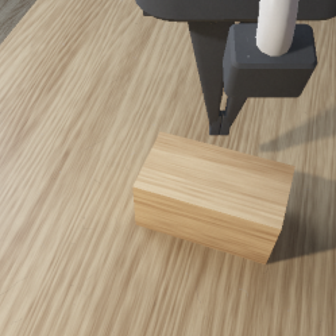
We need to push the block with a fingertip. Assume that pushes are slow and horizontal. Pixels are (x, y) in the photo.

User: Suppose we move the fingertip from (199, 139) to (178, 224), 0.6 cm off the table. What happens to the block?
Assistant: It slides, and turns counterclockwise by about 45° (seen from above).
